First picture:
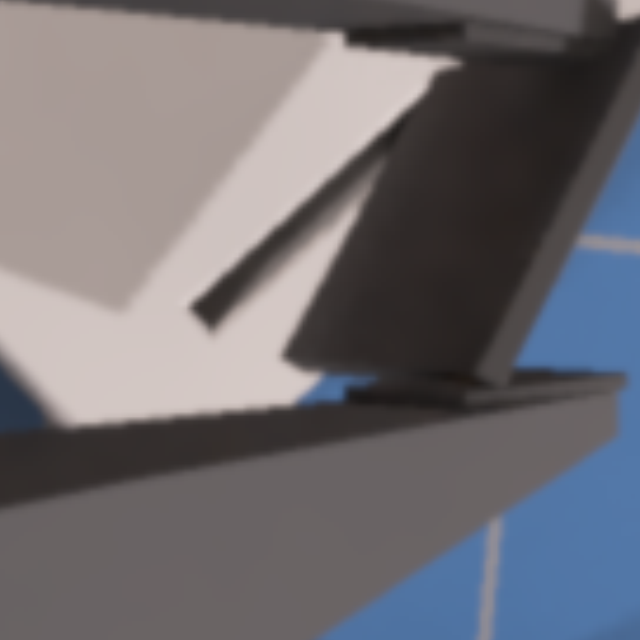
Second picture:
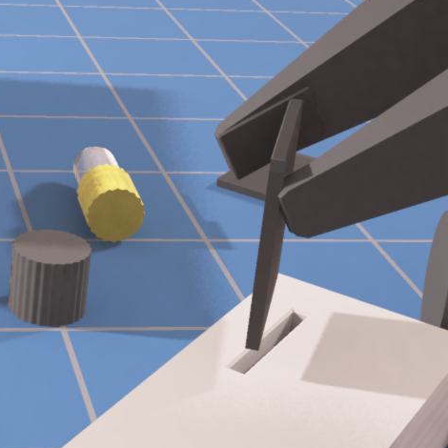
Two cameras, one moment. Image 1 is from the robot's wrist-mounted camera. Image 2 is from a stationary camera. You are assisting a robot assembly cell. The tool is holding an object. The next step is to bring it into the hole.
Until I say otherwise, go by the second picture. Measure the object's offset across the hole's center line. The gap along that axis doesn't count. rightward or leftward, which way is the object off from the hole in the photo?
leftward
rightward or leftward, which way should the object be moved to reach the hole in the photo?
rightward
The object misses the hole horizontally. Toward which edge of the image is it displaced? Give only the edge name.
left
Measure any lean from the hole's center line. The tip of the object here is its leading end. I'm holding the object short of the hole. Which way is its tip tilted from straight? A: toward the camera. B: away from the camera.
B
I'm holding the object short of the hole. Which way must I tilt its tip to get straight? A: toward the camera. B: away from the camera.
A
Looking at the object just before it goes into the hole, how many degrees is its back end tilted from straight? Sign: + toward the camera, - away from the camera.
+3°
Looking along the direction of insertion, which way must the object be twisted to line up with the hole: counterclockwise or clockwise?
clockwise
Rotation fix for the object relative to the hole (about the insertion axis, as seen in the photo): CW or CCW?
CW
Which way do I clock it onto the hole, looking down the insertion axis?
Clockwise
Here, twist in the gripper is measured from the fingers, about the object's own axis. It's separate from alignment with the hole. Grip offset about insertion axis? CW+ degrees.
+31°
